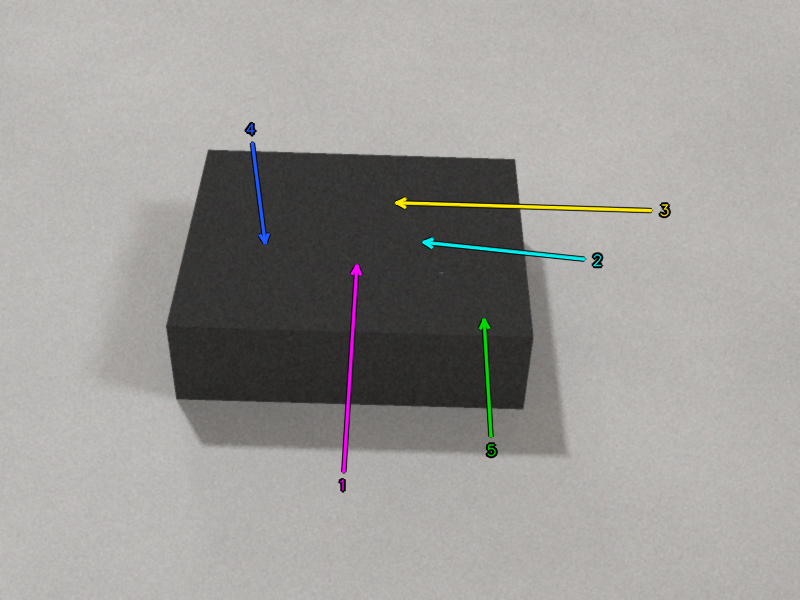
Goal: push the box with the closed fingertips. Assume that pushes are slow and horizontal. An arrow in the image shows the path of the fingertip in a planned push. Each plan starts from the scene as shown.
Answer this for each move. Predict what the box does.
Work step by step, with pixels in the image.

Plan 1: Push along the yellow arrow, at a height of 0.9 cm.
Center of mass: (356, 271)
Path: (650, 210) to (396, 202)
Looking along the push, its line passes 3.3 cm right of the center of mass.
Pushing on the right turns it counterclockwise.
Answer: It slides, and turns counterclockwise by about 30° (seen from above).

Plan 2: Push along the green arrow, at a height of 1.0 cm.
Center of mass: (356, 271)
Path: (490, 436) to (484, 320)
Looking along the push, its line passes 3.2 cm right of the center of mass.
Pushing on the right turns it counterclockwise.
Answer: It slides, and turns counterclockwise by about 25° (seen from above).
